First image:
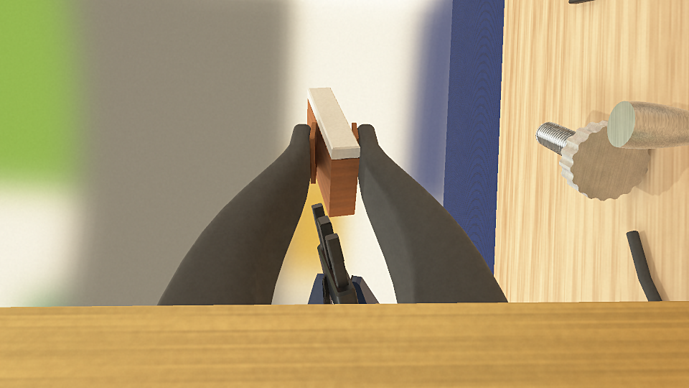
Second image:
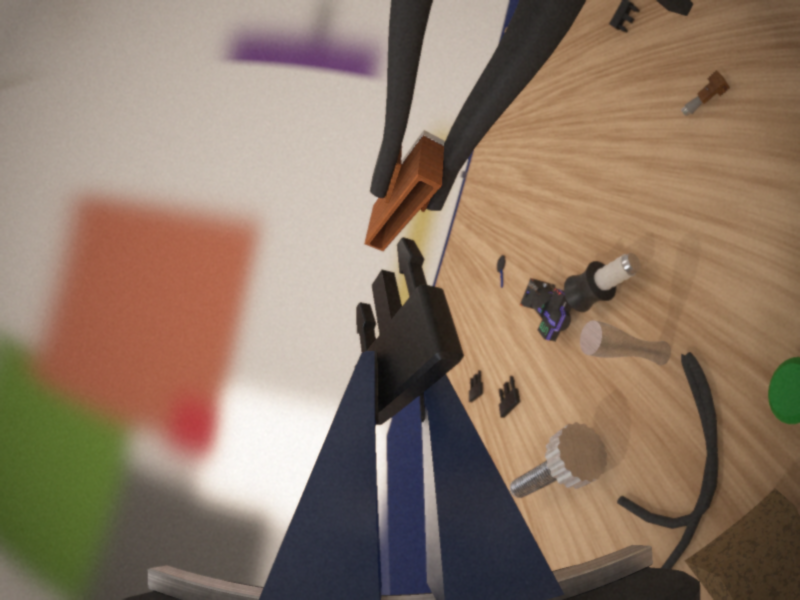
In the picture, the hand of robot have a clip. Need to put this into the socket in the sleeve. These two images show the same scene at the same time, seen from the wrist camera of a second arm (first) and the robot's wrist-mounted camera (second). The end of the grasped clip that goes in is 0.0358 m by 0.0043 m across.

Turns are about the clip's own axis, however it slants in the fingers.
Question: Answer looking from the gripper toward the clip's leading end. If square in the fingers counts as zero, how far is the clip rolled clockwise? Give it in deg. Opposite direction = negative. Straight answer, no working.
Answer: 26.3

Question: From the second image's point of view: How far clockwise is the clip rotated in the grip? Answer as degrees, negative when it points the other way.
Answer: 26.3

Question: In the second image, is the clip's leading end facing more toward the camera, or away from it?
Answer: Away
